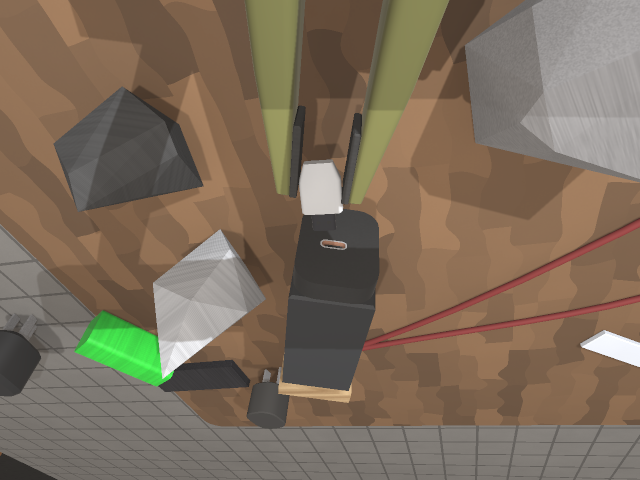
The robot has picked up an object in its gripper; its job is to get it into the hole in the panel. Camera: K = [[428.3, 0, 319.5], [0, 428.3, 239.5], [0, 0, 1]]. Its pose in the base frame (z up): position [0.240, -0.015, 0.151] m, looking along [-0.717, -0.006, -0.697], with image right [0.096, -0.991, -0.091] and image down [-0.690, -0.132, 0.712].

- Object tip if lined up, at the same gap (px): (336, 231)
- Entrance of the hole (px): (333, 244)
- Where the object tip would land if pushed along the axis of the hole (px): (322, 242)

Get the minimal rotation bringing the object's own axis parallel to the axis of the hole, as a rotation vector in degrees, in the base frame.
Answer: [0, -17, -12]

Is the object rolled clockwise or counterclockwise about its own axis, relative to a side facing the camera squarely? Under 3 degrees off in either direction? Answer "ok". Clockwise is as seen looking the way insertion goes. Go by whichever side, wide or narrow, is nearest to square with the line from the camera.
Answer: Clockwise

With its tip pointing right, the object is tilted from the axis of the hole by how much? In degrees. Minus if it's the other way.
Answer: 13

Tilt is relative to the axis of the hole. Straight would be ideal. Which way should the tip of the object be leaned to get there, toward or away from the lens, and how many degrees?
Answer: Away from the lens, 17°

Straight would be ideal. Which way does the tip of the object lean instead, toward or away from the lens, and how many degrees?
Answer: Toward the lens, 17°
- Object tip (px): (324, 229)

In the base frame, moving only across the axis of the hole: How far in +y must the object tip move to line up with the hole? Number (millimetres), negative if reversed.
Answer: -4.0
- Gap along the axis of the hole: 6.9 mm
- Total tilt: 21 degrees
